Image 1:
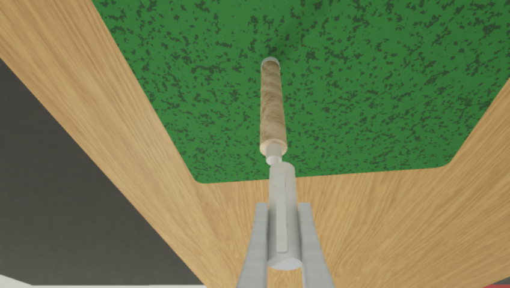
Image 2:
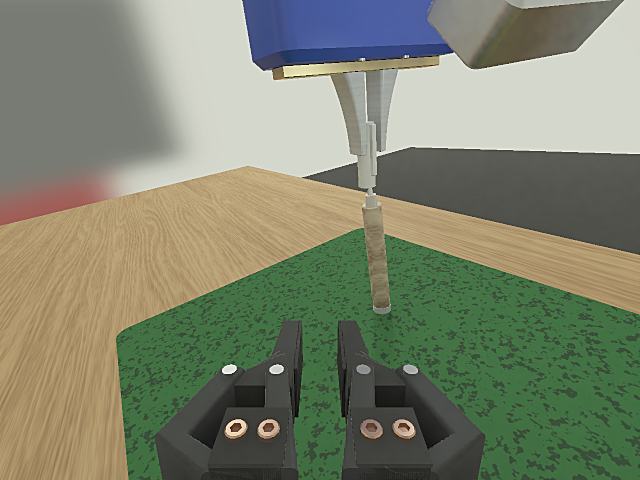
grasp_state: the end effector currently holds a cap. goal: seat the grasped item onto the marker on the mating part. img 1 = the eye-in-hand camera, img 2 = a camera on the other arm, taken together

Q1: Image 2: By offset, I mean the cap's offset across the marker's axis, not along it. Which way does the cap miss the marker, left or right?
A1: left

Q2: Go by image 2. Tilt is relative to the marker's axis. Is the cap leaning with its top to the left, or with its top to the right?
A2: Top to the right

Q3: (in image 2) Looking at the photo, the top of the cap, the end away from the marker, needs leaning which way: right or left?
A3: left

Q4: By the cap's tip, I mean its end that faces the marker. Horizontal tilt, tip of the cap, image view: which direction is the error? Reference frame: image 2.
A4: Left

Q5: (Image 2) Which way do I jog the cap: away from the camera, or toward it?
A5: away
